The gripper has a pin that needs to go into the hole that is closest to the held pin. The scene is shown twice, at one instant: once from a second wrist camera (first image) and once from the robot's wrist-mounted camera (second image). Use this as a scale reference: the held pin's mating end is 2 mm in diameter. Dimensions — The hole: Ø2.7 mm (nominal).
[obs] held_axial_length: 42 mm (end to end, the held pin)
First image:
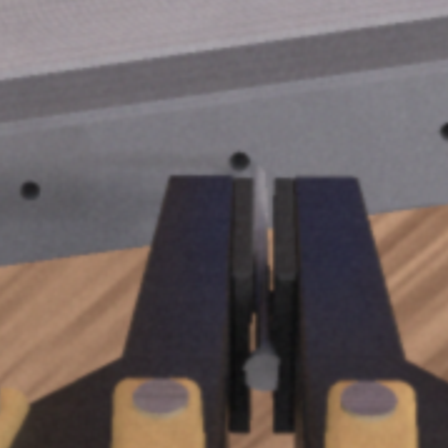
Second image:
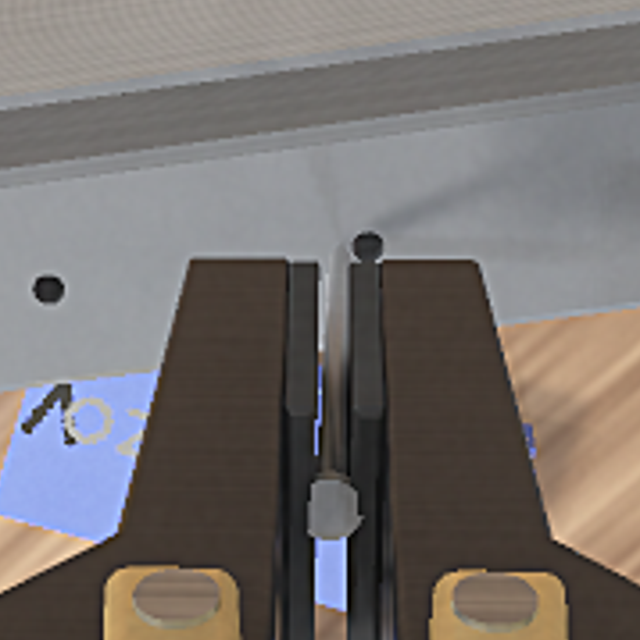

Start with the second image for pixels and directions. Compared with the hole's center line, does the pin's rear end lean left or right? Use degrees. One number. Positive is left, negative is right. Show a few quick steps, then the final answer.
Tip at (341, 245)
30 mm back along its center line: (333, 421)
If it were straight, that would be at (339, 432)
The difference has a component of 5.5 px left
At about 14.51 px/mm, that's 5.5 / 14.51 = 0.4 mm
Its rear end leans asin(0.4 / 30) = 1° that way, so its tip points right
Final answer: 1
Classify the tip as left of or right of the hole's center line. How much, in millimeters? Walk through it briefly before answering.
Tip at (341, 245), hole at (368, 247)
Gap along the axis ≈ 0.2 mm
Pushed straight in, it lands at (341, 244)
Its miss has a component of 26.9 px left
Scale that way ≈ 12.13 px/mm
Offset = 26.9 / 12.13 = 2.2 mm
Final answer: 2.2 mm left
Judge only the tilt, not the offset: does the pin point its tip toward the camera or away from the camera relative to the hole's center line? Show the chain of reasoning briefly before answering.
If it were straight, the pin would be seen about 25° from end-on
It's seen about 23° from end-on
Its rear end leans 25 - 23 = 2° toward the camera, so its tip points away from the camera
Final answer: Away
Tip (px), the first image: (257, 163)
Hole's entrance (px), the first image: (239, 161)
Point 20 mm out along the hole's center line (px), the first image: (238, 244)
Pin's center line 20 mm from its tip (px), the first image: (260, 251)
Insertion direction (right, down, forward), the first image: [-0.01, -0.27, 0.96]
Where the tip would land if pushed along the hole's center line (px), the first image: (257, 163)
